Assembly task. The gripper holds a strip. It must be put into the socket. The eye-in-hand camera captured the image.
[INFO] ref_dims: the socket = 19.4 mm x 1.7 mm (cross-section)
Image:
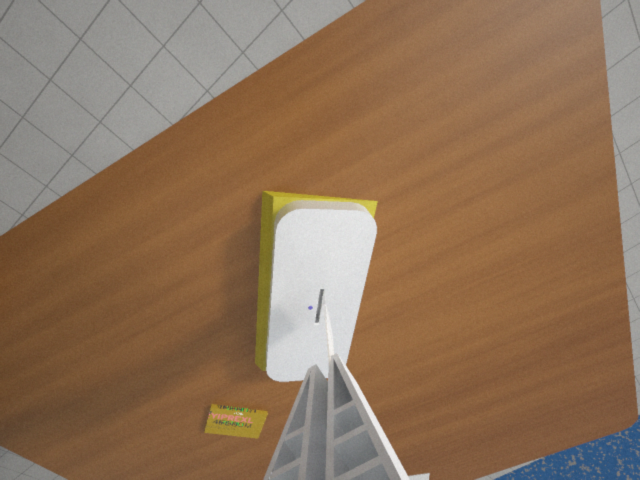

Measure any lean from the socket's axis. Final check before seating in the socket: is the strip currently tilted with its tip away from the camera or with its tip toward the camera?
It is tilted with its tip 8° toward the camera.
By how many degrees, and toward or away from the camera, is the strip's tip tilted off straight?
8 degrees, toward the camera.
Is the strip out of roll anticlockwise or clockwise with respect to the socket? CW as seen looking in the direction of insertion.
Anticlockwise
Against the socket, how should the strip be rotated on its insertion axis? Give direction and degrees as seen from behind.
Clockwise 17°
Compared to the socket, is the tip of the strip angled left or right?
Right.
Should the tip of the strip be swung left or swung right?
It should be swung left.
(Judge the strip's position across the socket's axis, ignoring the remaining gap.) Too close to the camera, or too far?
Too close.
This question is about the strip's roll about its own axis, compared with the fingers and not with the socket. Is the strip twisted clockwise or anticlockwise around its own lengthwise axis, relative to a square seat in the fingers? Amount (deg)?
Clockwise, 19°
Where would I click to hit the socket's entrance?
[319, 307]
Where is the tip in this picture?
[327, 310]
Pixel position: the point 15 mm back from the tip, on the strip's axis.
[330, 344]
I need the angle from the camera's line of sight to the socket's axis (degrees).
43°
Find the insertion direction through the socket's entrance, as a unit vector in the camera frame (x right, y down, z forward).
[-0.18, -0.48, 0.86]
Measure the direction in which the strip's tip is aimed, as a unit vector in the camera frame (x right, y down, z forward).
[-0.06, -0.63, 0.77]
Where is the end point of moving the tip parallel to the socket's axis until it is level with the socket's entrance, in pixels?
[322, 294]
